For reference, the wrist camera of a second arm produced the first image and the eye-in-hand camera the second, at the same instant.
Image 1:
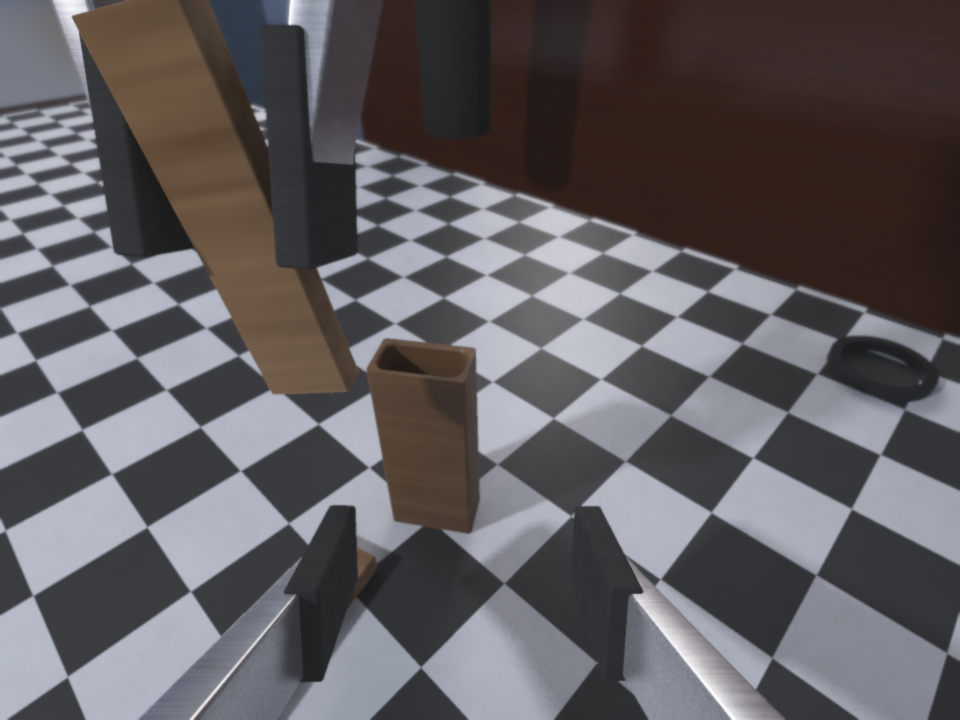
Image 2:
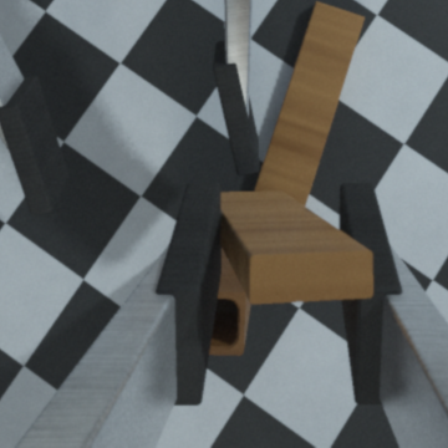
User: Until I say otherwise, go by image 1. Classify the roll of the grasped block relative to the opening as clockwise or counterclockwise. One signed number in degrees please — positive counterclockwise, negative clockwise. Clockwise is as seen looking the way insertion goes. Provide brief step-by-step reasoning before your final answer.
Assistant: Across its tip, its midline runs from [278, 385] to [354, 381]
Matched to the opening, that would run from [279, 384] to [354, 382]
So it's rolled about 2° counterclockwise
=> 2
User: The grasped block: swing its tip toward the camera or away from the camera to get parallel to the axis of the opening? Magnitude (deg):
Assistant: Away, 5°
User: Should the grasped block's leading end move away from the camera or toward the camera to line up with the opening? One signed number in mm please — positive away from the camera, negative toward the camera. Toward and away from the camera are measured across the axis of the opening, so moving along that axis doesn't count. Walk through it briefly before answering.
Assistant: Image 1: tip at [315, 383], opening at [422, 359]
Image 2: tip at [246, 205], opening at [192, 322]
Let g be the gap along the axis, d the offset away from image 1's camera, and s the offset to the right in image 1
s ≈ -25.7 mm
In image 1 it looks -2.9 mm out along the axis: 0.8 g + 0.6 d + 0.06 s = -2.9
In image 2 it looks 1.3 mm across the axis (right is positive): 0.73 d - 0.69 s = 1.3
Solving: g = 15.2 mm, d = -22.5 mm
=> 22.5
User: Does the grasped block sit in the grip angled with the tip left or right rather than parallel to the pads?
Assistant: Right
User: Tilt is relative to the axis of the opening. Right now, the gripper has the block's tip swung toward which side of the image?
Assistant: Right
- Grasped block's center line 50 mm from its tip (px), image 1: [205, 147]
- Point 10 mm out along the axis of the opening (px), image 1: [419, 328]
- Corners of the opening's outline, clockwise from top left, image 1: [388, 342], [468, 351], [459, 377], [373, 367]
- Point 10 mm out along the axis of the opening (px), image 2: [186, 335]
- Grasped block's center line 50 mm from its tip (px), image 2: [285, 248]
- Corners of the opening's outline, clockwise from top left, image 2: [147, 297], [238, 299], [236, 347], [144, 345]
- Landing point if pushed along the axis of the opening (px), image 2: [249, 197]
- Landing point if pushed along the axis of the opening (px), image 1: [329, 434]
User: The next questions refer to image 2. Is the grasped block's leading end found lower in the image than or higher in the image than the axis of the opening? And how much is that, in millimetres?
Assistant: Higher, 31.0 mm
